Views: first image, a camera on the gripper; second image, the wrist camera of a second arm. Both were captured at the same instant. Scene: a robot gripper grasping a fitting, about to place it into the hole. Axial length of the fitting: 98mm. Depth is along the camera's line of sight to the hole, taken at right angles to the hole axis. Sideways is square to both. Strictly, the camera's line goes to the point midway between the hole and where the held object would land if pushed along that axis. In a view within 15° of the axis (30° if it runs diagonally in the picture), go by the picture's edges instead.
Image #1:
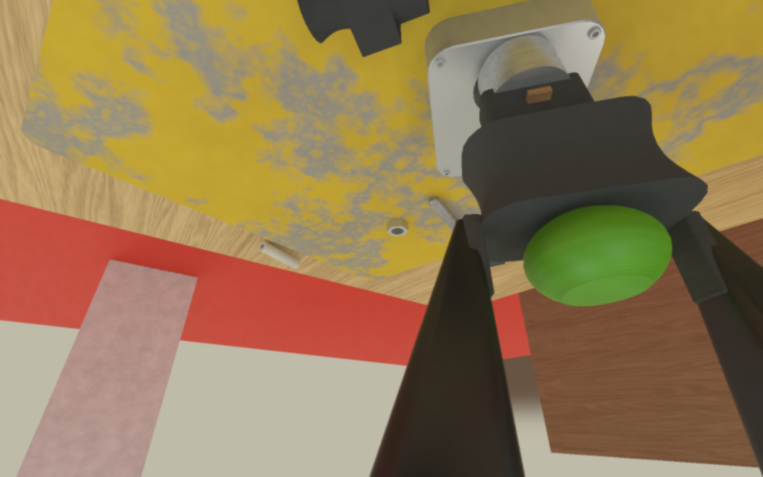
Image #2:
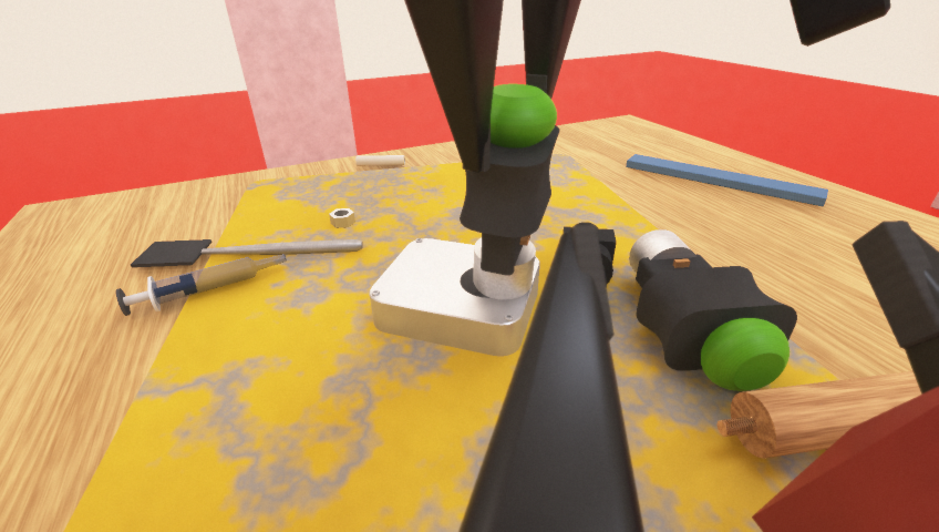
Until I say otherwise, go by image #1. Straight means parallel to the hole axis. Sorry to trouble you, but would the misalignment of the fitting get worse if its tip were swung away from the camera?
Yes
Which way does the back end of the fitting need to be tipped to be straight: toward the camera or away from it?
The back end needs to be tipped away from the camera.
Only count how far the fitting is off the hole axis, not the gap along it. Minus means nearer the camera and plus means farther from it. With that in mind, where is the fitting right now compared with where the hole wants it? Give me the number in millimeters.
-6.8 mm
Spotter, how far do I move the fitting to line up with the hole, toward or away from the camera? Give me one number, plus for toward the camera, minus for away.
-6.8 mm
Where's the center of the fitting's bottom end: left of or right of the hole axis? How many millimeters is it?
right, 3.5 mm
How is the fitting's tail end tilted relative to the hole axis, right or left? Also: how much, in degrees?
right, 3°
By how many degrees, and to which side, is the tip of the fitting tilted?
3° to the left
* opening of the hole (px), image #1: (509, 86)
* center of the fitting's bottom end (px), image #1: (515, 72)
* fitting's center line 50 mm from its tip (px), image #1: (550, 159)
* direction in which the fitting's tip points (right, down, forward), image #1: [-0.03, -0.85, 0.52]
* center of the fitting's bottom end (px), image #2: (502, 282)
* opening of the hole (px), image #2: (489, 280)
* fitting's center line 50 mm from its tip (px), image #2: (508, 196)
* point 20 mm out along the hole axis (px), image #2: (489, 248)
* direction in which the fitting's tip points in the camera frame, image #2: [-0.01, 0.82, 0.57]
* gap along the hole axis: 1.0 mm
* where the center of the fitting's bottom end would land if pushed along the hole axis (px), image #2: (502, 283)
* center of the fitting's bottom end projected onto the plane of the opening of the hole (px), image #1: (514, 70)
